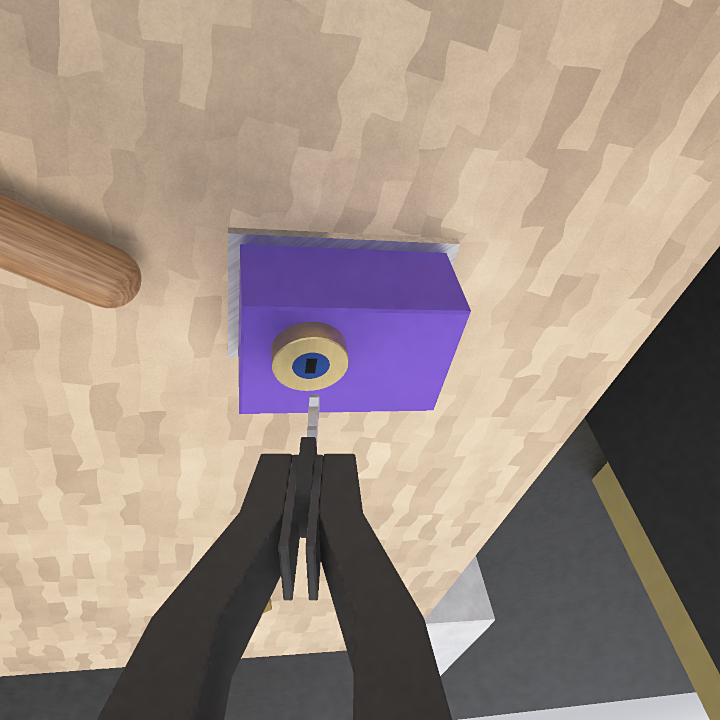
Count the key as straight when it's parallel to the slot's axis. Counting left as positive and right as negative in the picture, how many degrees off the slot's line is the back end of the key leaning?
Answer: 9°

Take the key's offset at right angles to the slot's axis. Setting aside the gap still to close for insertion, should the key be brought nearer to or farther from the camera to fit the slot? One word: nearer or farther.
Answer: nearer

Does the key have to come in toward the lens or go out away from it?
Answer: in

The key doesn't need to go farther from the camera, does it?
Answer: No, it doesn't.

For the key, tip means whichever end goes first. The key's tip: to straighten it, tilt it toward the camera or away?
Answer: Toward, by 2°.

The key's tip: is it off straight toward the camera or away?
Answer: Away, by 2°.

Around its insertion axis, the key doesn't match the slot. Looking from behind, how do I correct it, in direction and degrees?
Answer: Clockwise by 9°

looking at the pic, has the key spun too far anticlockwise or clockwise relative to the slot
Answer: anticlockwise
